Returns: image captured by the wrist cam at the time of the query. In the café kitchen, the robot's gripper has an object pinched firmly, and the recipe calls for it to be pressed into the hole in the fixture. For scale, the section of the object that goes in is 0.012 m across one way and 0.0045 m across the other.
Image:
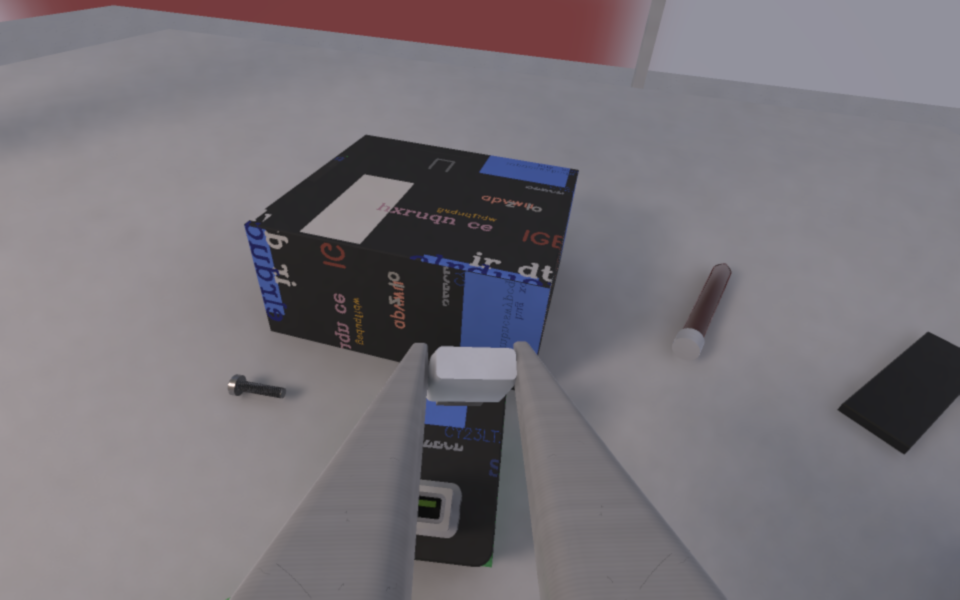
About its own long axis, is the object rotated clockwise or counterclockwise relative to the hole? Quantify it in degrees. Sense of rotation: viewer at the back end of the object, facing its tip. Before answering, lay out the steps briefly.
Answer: Across its tip, its midline runs from [435, 397] to [480, 397]
Matched to the hole, that would run from [436, 394] to [480, 400]
So it's rolled about 7° counterclockwise
So: counterclockwise, 7°
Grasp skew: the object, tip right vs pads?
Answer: no
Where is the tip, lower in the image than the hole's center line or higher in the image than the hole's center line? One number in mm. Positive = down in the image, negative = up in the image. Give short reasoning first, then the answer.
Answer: Tip at [458, 397], hole at [416, 506]
Gap along the axis ≈ 8.5 mm
Pushed straight in, it lands at [459, 404]
Its miss has a component of 102.0 px up in the image
Scale that way ≈ 3.88 px/mm
Offset = 102.0 / 3.88 = 26.3 mm
So: -26.3
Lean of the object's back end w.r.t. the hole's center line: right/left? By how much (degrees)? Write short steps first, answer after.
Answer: Tip at [458, 397]
30 mm back along its center line: [474, 366]
If it were straight, that would be at [456, 366]
The difference has a component of 18.8 px right
At about 4.78 px/mm, that's 18.8 / 4.78 = 3.9 mm
Its back end leans asin(3.9 / 30) = 7° that way, so its tip points left
So: right, 7°
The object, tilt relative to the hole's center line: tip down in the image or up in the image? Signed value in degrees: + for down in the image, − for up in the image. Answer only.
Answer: 0
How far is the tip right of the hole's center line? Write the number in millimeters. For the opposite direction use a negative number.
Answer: 10.6
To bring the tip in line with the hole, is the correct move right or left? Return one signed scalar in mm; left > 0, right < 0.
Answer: 10.6
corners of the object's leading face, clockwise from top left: [435, 388], [480, 389], [481, 406], [435, 405]
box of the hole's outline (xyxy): [390, 492, 442, 519]
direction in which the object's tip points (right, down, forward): [-0.15, 0.40, 0.90]
